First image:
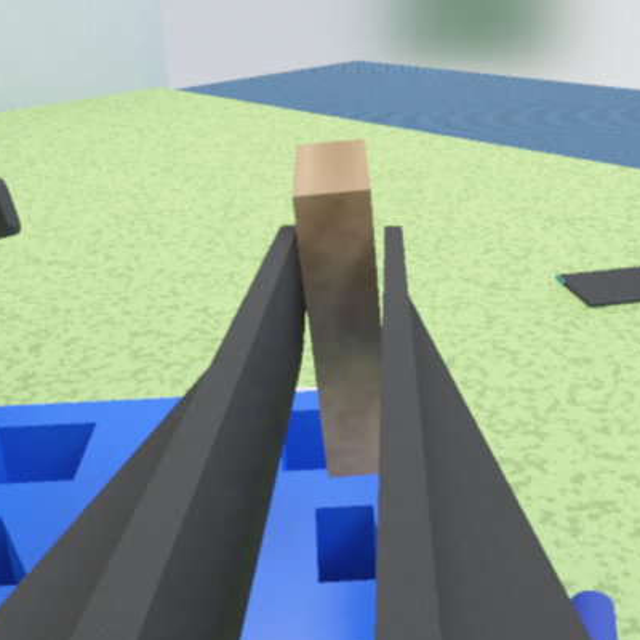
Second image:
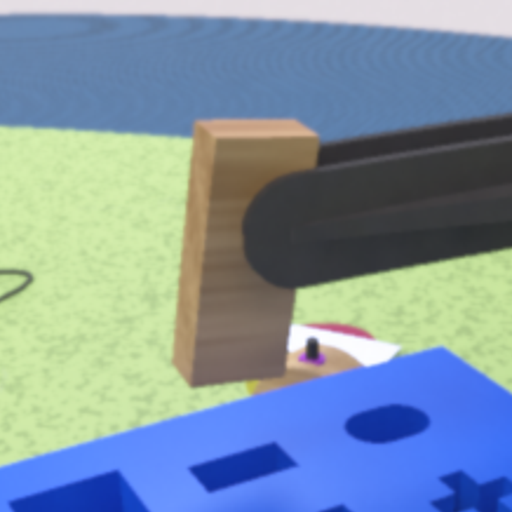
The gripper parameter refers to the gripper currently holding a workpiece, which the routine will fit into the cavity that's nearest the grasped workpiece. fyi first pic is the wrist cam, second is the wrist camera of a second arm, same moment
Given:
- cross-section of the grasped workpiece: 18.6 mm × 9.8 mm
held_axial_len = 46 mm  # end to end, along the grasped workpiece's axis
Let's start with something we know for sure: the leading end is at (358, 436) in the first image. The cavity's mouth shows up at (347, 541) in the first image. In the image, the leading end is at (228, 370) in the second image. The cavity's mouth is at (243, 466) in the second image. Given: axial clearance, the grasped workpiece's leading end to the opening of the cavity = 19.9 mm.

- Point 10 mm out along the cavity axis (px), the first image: (345, 491)
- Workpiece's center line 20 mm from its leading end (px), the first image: (348, 330)
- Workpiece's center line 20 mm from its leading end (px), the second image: (239, 270)
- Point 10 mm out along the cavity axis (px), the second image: (240, 421)
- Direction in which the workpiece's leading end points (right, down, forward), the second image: [-0.17, 0.84, 0.51]
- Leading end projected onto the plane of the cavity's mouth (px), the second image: (233, 462)
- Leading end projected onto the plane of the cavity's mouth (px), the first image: (361, 537)
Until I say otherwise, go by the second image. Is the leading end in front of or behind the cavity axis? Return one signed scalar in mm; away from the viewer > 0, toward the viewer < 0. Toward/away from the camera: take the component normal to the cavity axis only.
+2
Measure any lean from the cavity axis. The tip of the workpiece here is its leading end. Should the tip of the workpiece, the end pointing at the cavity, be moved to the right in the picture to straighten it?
Yes
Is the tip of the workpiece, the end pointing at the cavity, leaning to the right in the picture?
No
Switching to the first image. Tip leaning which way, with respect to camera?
Away from the camera.
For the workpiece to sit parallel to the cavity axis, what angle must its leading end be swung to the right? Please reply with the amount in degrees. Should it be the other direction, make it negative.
-4
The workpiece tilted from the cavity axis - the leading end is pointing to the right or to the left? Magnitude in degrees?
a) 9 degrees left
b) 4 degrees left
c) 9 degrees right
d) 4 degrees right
d
